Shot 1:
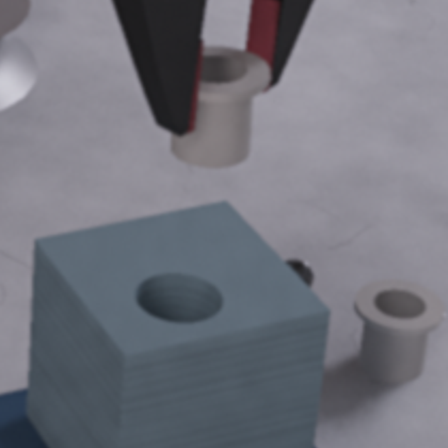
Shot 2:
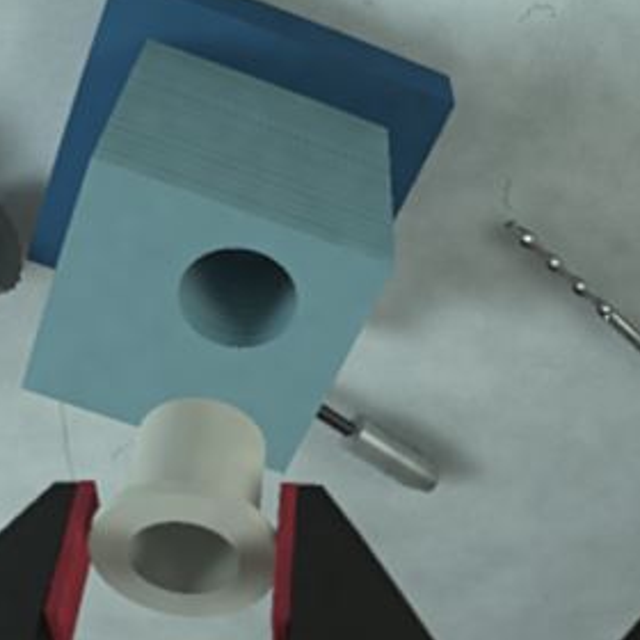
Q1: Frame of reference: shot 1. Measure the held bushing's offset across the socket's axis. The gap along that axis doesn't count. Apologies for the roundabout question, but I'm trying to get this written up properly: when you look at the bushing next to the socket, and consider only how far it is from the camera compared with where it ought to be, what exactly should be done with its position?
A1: Move it farther from the camera
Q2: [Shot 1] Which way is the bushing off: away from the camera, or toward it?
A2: toward
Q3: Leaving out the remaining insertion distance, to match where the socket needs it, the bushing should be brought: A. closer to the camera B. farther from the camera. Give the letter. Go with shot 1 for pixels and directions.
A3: B
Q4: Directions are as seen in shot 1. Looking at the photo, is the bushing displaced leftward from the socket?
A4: No
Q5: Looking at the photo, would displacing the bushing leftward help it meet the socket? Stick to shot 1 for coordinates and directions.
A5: Yes
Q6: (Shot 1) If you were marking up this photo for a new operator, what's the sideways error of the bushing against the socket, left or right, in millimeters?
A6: Right, 4.0 mm
